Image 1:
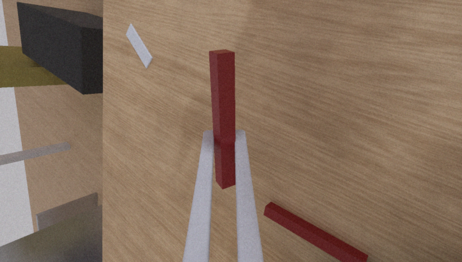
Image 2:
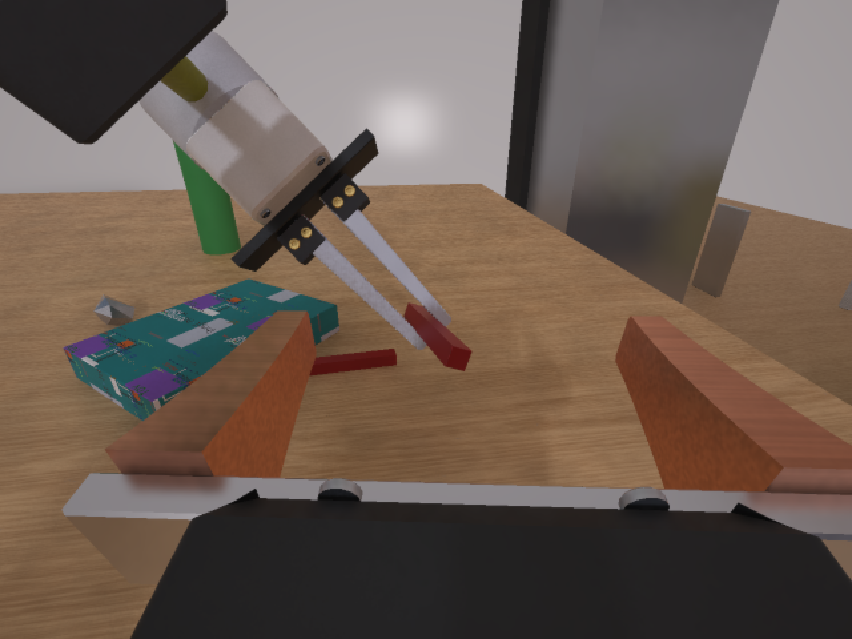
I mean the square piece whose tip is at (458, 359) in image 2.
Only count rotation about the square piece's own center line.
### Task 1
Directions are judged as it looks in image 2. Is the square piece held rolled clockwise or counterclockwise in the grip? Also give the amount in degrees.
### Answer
Counterclockwise, 28°

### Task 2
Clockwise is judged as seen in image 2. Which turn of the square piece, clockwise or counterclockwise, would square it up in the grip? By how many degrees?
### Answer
Clockwise, 28°
